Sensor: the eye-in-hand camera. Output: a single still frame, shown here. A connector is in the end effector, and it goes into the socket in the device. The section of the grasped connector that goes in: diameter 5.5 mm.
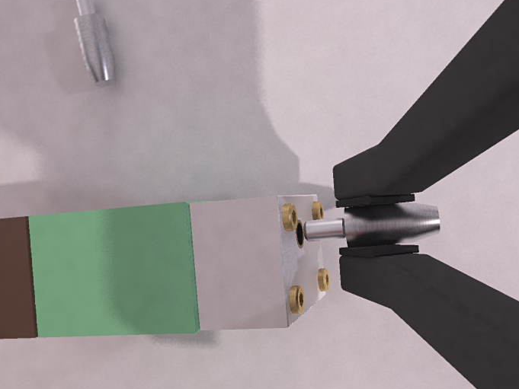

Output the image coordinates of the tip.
[304, 231]
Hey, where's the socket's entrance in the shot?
[299, 234]
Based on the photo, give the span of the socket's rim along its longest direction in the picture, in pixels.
23 px
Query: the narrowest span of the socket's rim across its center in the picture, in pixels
6 px
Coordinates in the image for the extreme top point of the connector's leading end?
[304, 224]
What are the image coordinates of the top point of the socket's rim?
[299, 222]
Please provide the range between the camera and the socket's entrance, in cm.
14.3 cm
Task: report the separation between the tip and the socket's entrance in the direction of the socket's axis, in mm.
1.7 mm
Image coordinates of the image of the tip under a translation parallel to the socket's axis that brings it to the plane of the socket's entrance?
[298, 231]
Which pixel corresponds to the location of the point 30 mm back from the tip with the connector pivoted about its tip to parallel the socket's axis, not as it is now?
[421, 222]
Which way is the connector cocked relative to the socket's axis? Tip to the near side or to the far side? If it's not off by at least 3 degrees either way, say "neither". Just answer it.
Near side
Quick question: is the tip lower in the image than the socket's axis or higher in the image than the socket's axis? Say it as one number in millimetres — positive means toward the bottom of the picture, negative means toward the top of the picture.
-0.6
